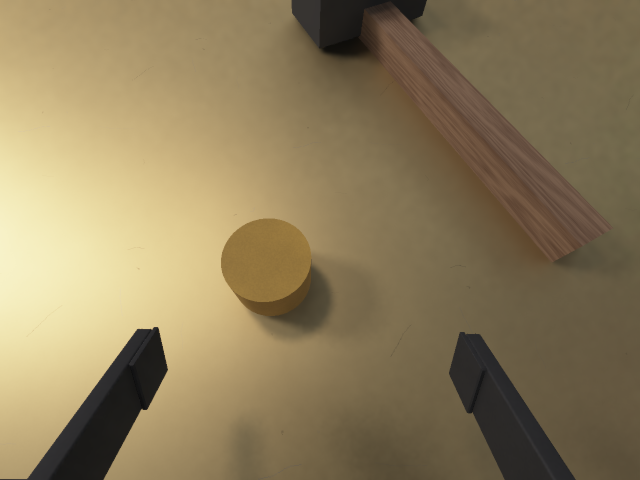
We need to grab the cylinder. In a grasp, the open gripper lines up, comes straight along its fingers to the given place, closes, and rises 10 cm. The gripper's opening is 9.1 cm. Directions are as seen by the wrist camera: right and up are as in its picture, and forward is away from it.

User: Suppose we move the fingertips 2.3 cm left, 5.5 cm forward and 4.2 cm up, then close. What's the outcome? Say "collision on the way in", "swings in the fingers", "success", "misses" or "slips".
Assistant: success

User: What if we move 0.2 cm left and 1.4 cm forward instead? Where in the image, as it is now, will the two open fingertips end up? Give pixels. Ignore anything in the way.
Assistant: [177, 335] and [432, 339]

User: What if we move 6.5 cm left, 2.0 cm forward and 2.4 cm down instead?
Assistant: [15, 395] and [261, 398]

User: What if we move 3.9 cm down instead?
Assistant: [163, 473] and [453, 475]

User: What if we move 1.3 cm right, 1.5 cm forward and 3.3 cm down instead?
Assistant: [220, 426] and [472, 429]
